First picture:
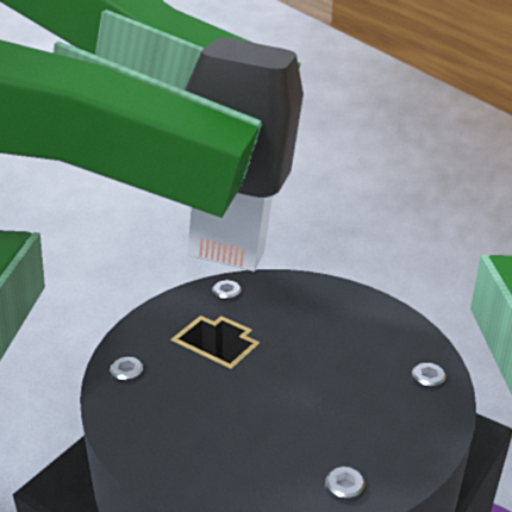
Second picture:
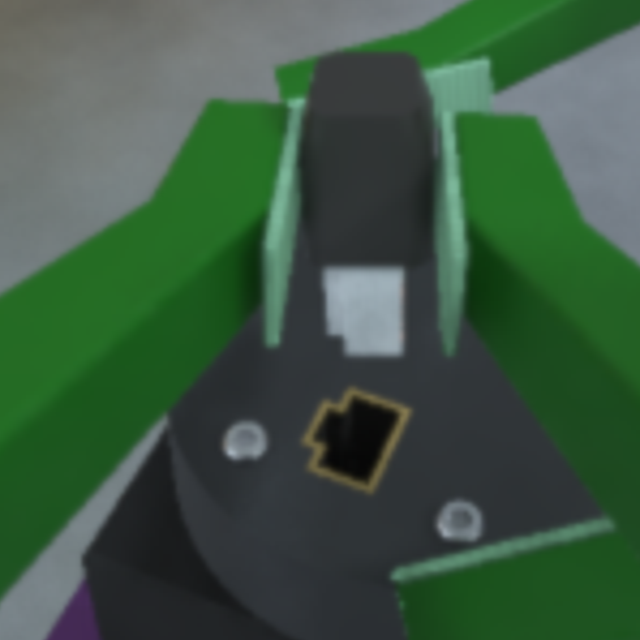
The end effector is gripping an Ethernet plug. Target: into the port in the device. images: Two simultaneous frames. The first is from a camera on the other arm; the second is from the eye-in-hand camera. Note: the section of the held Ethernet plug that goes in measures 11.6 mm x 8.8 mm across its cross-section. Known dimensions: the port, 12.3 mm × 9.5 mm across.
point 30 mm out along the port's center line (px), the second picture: [368, 283]
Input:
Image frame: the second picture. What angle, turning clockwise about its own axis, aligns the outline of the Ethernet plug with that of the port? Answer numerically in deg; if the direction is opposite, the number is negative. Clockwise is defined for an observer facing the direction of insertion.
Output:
20
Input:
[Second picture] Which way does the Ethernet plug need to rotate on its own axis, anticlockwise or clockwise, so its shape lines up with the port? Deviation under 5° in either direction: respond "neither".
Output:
clockwise
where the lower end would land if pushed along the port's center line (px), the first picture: [227, 347]
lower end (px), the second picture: [375, 321]
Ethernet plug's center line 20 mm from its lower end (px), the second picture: [370, 190]
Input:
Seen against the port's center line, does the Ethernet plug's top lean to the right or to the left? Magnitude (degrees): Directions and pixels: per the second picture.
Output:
4° left
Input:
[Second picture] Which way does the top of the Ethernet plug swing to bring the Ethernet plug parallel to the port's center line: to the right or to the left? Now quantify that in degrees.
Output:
4° right
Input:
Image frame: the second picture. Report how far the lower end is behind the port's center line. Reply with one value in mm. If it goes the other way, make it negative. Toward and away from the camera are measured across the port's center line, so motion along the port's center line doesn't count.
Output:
3
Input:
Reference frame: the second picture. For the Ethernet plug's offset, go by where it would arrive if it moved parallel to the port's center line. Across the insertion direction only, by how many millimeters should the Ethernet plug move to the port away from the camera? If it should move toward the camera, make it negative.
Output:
-3 mm
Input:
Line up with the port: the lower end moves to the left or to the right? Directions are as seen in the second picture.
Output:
left
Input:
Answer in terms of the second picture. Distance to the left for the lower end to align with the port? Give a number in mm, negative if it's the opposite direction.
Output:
1
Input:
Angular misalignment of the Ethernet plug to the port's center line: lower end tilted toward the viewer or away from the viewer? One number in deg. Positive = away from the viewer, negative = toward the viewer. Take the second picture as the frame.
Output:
-6
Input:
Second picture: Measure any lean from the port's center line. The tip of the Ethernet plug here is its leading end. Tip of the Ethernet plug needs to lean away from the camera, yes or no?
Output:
Yes
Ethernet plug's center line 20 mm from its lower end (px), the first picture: [239, 143]
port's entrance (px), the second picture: [360, 438]
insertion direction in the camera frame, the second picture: [-0.03, 0.73, 0.68]
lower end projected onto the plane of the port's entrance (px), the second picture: [369, 421]
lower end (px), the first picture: [226, 255]
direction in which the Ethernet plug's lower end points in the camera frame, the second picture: [0.04, 0.80, 0.60]
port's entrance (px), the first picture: [215, 341]
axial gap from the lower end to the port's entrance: 20 mm
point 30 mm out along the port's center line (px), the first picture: [210, 198]
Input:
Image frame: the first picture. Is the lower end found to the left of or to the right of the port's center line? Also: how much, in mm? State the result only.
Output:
2 mm right
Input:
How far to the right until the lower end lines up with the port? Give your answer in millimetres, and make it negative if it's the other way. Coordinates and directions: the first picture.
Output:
-2
